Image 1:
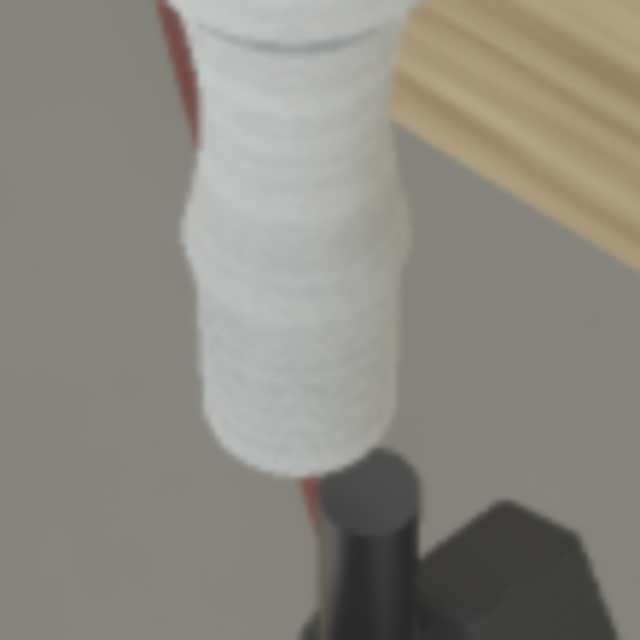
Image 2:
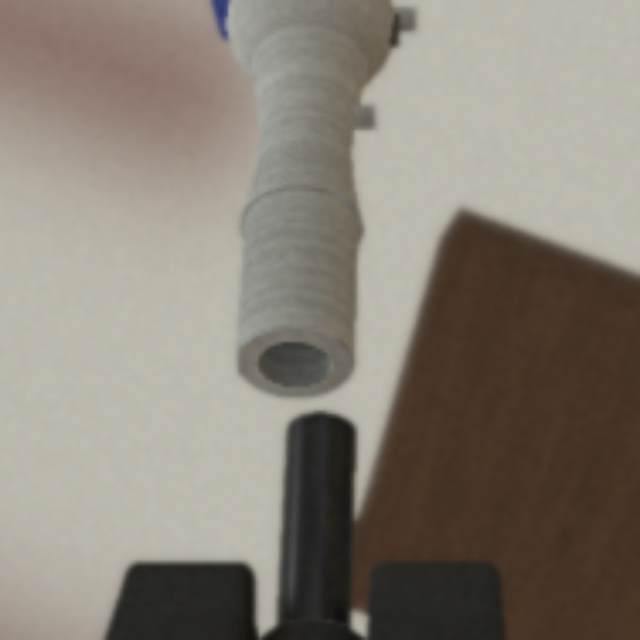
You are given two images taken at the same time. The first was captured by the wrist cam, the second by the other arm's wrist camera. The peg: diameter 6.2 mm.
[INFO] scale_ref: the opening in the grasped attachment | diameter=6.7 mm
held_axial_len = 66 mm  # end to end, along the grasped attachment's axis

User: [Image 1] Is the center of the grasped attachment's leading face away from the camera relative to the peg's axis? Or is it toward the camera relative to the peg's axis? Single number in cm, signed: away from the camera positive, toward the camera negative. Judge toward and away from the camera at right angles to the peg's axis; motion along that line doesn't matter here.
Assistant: 0.1
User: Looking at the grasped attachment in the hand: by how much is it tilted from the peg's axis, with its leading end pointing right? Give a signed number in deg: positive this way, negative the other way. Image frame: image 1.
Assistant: 0
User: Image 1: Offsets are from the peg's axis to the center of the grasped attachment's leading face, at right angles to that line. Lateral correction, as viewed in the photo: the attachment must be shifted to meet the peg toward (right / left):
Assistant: Right
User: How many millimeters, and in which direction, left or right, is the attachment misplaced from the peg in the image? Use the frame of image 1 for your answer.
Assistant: 4 mm, left
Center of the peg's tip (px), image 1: x=369, y=491
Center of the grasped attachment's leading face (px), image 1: x=299, y=396
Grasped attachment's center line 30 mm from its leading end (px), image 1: x=295, y=61
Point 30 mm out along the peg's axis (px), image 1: x=377, y=190
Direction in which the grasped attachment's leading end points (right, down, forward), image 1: [-0.01, 0.59, 0.81]
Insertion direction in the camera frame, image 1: [-0.01, 0.59, 0.81]
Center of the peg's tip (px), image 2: x=321, y=432
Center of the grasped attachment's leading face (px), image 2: x=294, y=364
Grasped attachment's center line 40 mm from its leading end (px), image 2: x=310, y=54
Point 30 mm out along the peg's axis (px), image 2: x=331, y=174
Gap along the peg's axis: 1.0 cm
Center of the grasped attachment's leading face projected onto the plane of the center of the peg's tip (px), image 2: x=290, y=453
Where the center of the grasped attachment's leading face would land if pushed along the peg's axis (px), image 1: x=300, y=482
